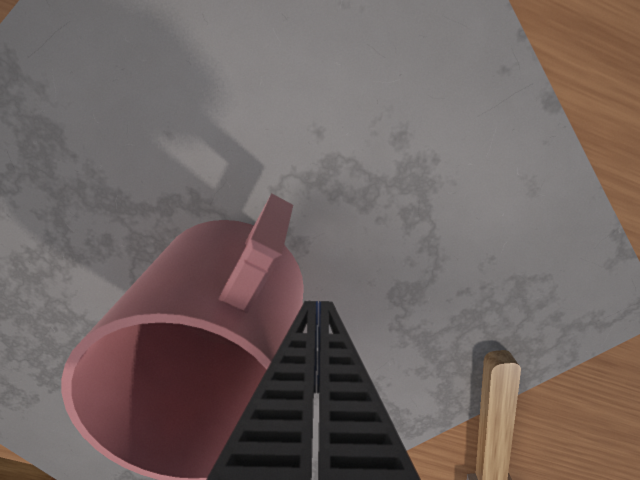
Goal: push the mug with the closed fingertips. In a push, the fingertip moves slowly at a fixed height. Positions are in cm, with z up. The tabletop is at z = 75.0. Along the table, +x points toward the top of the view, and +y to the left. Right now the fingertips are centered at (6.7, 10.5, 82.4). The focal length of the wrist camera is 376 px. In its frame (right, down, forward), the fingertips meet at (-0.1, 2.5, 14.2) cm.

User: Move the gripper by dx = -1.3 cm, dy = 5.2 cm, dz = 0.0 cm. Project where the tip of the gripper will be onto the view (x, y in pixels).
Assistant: (186, 332)

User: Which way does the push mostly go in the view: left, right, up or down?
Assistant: left

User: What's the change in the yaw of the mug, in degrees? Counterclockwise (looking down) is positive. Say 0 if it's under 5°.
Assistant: 22

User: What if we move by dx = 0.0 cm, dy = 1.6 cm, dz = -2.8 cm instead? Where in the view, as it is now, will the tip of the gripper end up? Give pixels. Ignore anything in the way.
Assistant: (283, 271)

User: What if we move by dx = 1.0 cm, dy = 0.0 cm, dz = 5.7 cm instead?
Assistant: (315, 407)

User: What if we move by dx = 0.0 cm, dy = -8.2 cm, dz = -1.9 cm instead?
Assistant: (512, 281)

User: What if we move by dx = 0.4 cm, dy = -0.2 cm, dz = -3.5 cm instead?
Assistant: (324, 255)
